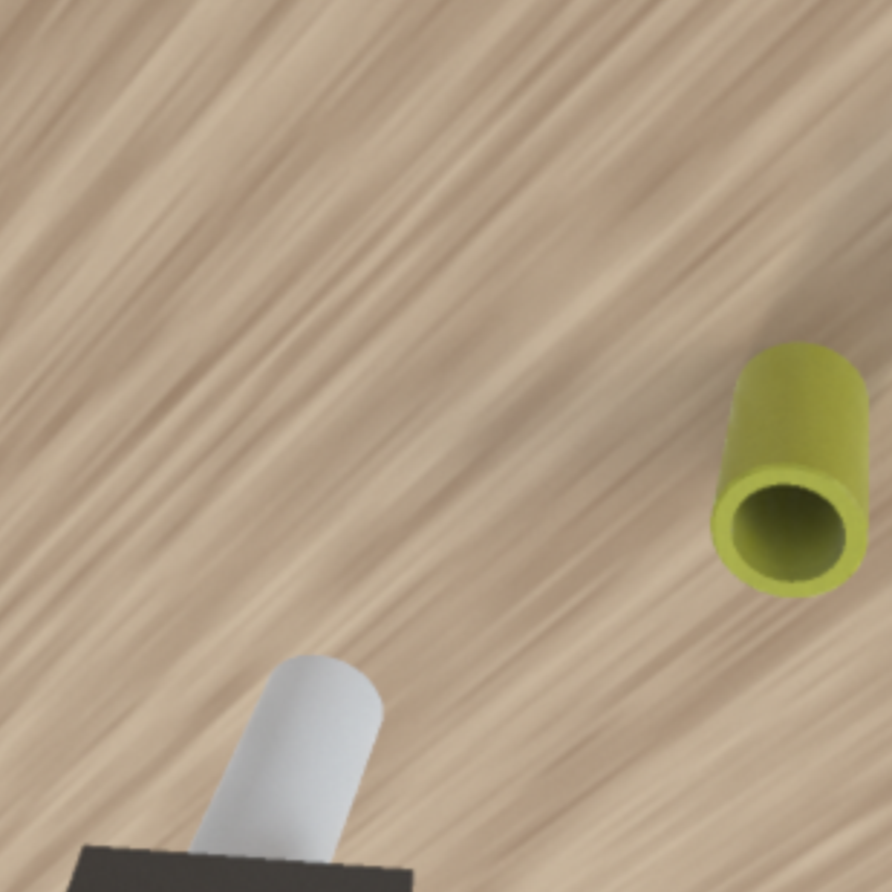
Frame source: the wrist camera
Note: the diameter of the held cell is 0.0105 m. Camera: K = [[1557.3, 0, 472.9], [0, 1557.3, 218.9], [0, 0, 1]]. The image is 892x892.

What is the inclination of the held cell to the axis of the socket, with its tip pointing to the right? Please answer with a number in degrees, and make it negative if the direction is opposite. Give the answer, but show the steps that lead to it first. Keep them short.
Tip at (325, 699)
10 mm back along its center line: (289, 785)
If it were straight, that would be at (285, 775)
The difference has a component of 5.9 px to the right
At about 12.22 px/mm, that's 5.9 / 12.22 = 0.5 mm
Its rear end leans asin(0.5 / 10) = 3° that way, so its tip points to the left
So: -3

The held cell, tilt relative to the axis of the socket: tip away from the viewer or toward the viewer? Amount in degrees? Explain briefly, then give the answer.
If it were straight, the held cell would be seen about 42° from end-on
It's seen about 46° from end-on
Its rear end leans 46 - 42 = 4° away from the viewer, so its tip points toward the viewer
So: toward, 4°

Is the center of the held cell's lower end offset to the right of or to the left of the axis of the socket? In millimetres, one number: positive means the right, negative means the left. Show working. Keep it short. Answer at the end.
Tip at (325, 699), socket at (787, 533)
Gap along the axis ≈ 31.0 mm
Pushed straight in, it lands at (420, 515)
Its miss has a component of 356.3 px to the left
Scale that way ≈ 9.91 px/mm
Offset = 356.3 / 9.91 = 36.0 mm
So: -36.0

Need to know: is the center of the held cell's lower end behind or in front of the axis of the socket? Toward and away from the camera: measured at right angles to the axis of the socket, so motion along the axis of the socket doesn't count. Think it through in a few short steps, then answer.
Tip at (325, 699), socket at (787, 533)
Gap along the axis ≈ 31.0 mm
Pushed straight in, it lands at (420, 515)
Its miss has a component of 98.7 px away from the viewer
Scale that way ≈ 8.38 px/mm
Offset = 98.7 / 8.38 = 11.8 mm
So: behind
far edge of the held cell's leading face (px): (316, 739)
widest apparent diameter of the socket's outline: 116 px
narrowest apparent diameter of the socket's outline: 97 px
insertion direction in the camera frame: [0.23, -0.34, 0.91]
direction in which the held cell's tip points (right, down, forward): [0.21, -0.43, 0.88]
